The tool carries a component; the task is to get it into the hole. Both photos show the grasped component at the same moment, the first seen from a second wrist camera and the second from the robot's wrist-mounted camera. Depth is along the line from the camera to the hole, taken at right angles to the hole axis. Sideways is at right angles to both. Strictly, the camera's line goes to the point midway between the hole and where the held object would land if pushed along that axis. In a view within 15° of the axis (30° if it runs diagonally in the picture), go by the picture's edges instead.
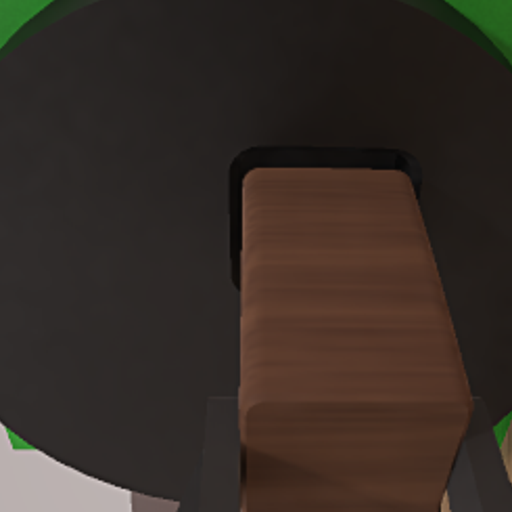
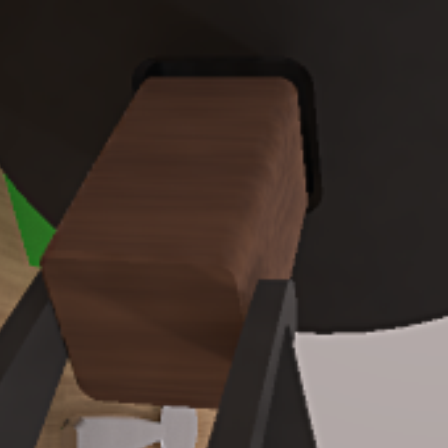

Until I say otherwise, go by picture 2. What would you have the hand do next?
It's lined up and straight, so slide it straight in.
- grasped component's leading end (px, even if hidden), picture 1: [323, 234]
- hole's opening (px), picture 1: [323, 227]
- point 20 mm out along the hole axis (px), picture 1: [332, 306]
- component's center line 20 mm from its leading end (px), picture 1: [333, 315]
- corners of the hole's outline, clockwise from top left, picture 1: [238, 155], [415, 158], [394, 292], [240, 290]
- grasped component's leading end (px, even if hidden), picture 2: [225, 145]
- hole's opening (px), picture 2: [227, 139]
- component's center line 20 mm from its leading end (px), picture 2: [198, 214]
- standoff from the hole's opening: 2.0 mm
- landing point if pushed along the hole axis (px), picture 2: [227, 139]
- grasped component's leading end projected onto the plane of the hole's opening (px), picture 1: [323, 227]
